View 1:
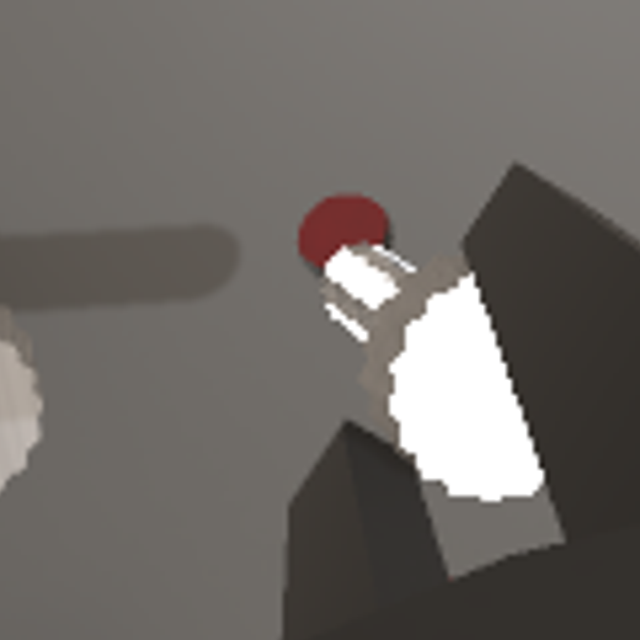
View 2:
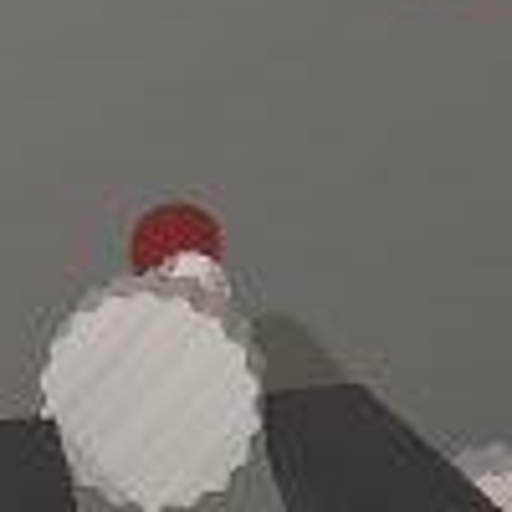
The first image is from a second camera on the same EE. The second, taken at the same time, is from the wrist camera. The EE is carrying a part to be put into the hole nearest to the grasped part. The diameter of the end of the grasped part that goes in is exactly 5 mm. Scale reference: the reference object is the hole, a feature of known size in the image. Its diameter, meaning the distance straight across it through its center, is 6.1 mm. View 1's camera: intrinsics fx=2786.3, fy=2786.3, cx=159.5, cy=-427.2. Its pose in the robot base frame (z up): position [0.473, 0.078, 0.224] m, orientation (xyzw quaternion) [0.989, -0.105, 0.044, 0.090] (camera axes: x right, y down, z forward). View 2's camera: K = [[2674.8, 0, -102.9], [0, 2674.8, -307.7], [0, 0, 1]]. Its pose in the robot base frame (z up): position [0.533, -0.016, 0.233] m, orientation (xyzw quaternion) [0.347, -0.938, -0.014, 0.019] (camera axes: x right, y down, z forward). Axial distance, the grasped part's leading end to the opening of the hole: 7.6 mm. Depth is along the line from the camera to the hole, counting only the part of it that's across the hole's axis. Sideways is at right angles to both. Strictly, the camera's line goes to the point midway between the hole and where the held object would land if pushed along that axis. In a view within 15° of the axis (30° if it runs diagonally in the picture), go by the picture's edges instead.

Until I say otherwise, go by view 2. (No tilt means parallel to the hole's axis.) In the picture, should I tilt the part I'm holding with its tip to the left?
Yes
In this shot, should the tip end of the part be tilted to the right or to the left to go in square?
It should be tilted to the left.
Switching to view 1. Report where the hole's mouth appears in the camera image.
x=345, y=239
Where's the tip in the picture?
x=359, y=283
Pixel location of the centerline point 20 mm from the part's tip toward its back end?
x=477, y=369
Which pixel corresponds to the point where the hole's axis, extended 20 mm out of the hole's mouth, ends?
x=407, y=384
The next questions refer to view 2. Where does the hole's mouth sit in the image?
x=176, y=249
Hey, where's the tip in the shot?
x=190, y=289
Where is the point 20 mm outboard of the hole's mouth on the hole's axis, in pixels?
x=222, y=335
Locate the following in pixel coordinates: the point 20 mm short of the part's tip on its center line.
x=155, y=384
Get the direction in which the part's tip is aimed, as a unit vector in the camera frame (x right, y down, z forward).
[0.20, -0.04, 0.98]
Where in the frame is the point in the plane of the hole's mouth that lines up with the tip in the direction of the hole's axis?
x=175, y=259
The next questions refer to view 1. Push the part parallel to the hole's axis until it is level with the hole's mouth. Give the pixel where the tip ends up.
x=338, y=232
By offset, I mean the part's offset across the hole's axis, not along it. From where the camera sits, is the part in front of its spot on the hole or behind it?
in front
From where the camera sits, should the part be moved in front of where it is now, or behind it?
behind
